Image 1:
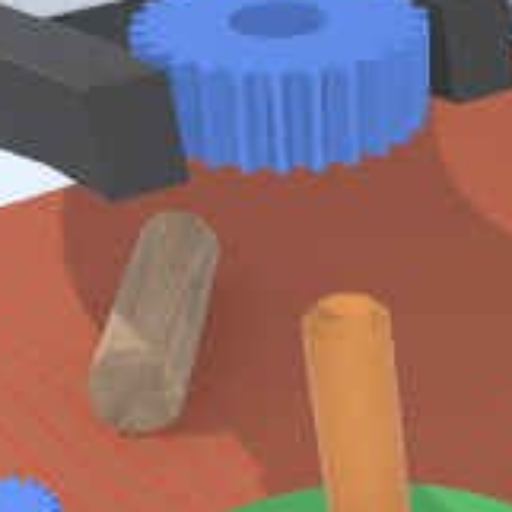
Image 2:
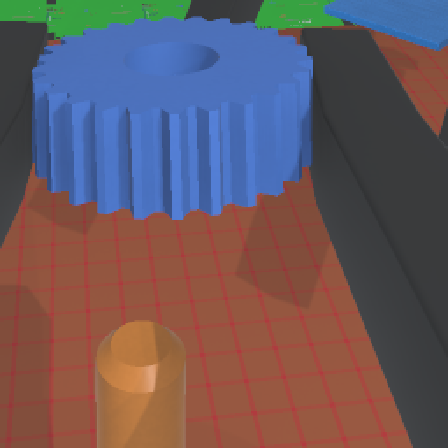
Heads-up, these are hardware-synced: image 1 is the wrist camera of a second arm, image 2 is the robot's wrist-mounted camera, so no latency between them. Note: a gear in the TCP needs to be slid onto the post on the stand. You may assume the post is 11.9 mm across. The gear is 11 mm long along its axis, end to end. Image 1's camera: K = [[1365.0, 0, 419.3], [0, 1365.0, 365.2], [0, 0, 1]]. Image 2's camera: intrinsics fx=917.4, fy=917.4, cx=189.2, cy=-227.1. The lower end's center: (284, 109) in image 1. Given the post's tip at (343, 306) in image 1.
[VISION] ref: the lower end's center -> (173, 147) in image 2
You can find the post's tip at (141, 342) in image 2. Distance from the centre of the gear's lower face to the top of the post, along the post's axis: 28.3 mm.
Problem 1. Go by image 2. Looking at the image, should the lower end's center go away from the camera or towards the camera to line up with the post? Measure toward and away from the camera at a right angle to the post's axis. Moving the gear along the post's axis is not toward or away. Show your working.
Image 2: lower end at (173, 147), post at (141, 342)
Image 1: lower end at (284, 109), post at (343, 306)
Let g be the gap along the axis, d the offset away from image 2's camera, and s the offset to the right in image 2
s ≈ 4.1 mm
In image 2 it looks 20.9 mm out along the axis: 0.76 g + 0.65 d - 0.01 s = 20.9
In image 1 it looks 24.9 mm out along the axis: 0.9 g - 0.41 d - 0.18 s = 24.9
Solving: g = 28.2 mm, d = -0.7 mm
=> away
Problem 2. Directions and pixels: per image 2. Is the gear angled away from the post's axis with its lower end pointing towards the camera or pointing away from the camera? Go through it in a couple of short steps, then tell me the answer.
If it were straight, the gear would be seen about 59° from end-on
It's seen about 66° from end-on
Its tail end leans 66 - 59 = 7° away from the camera, so its lower end points towards the camera
=> towards
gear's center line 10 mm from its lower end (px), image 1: (280, 30)
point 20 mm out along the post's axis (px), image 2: (141, 203)
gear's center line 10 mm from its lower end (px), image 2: (171, 69)
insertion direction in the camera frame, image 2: [-0.01, 0.99, 0.15]
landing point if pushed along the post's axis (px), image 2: (172, 347)
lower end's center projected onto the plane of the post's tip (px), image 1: (313, 313)
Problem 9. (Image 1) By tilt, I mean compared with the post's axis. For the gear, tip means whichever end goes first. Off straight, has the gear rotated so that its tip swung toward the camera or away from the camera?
Away from the camera
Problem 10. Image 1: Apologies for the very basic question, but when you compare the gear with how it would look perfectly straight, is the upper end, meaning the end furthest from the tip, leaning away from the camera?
No
